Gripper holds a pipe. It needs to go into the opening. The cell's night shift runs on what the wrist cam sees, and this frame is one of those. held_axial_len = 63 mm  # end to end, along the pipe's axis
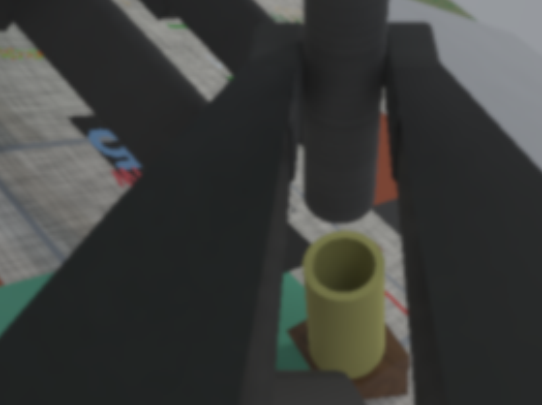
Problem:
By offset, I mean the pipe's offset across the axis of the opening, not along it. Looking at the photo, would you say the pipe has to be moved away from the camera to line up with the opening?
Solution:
Yes
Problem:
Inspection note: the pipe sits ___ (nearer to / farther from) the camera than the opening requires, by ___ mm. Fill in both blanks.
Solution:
Nearer to, 8.5 mm
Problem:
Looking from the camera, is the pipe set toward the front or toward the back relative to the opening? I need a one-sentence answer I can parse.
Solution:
It is set toward the front.
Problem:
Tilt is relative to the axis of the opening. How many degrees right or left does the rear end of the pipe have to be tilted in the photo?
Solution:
3° left.
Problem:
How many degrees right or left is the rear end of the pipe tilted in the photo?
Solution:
3° right.
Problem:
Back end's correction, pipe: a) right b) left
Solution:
b
